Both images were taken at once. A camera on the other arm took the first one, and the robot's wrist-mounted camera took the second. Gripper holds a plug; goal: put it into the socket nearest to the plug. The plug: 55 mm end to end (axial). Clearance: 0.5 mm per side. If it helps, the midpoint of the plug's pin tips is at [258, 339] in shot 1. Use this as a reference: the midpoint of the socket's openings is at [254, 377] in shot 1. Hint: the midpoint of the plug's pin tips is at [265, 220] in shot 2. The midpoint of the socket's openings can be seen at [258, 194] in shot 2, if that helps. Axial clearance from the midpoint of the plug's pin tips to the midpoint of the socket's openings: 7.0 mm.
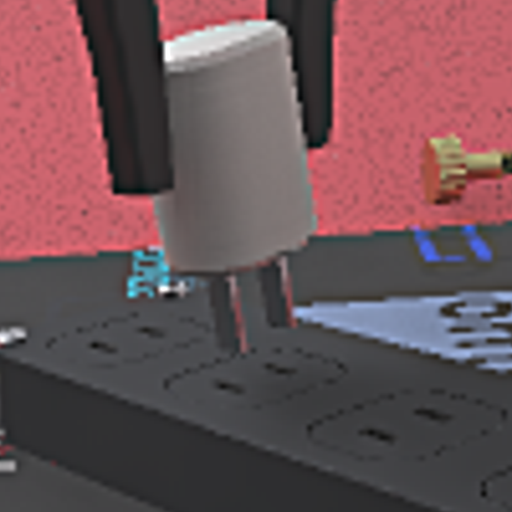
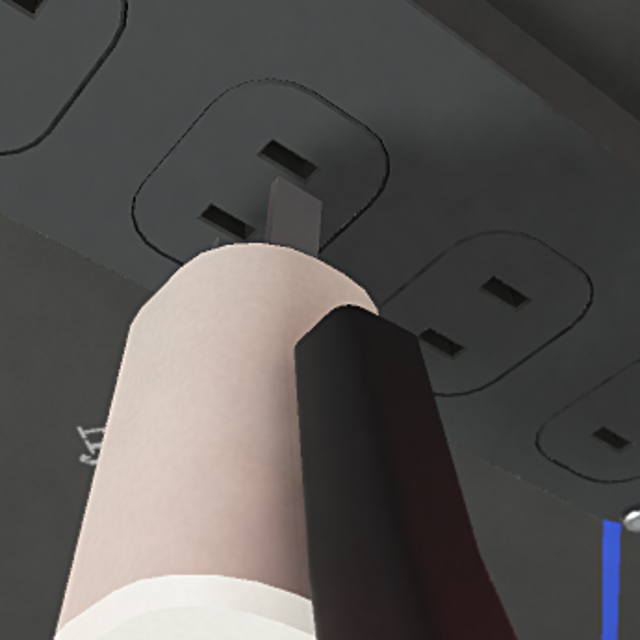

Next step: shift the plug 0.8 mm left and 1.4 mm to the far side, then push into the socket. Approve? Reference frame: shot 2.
Not yet. Tilt the plug's back end 7° right and 3° to the near side, pivoting on its leading end. Roll it 3° clockwise, as seen from its back end. Then make that move, and push it straight in.
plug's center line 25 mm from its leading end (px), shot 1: [234, 208]
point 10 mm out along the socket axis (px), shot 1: [252, 326]
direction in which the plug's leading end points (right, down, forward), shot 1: [0.22, 0.87, 0.44]
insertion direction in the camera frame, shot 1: [0.09, 0.90, 0.44]
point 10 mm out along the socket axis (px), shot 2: [260, 245]
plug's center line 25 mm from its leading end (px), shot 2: [244, 385]
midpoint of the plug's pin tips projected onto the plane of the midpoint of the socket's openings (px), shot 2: [264, 185]
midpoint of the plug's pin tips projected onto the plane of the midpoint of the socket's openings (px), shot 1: [260, 375]
